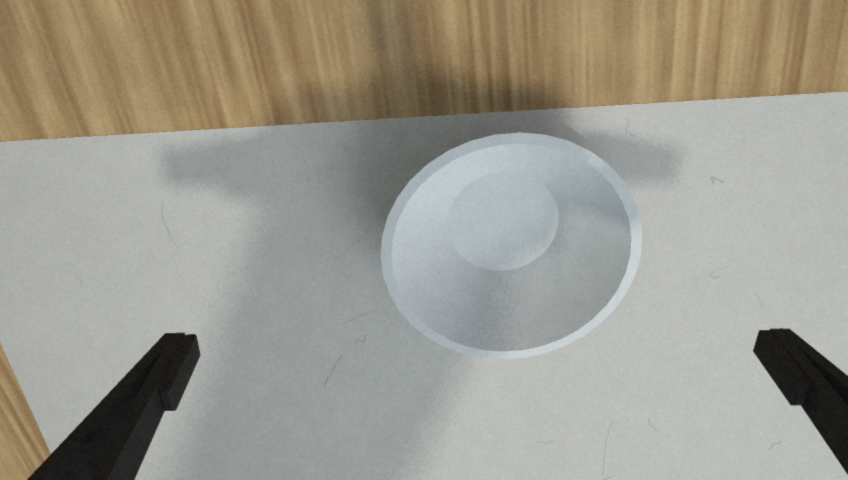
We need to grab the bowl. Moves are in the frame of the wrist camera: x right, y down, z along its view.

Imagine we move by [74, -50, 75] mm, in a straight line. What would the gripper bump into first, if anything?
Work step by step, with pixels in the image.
Path of the gripper's tip: [477, 341] to [715, 124]
Height above the table: 126 mm to 37 mm
Nothing is in the way.
Answer: Nothing
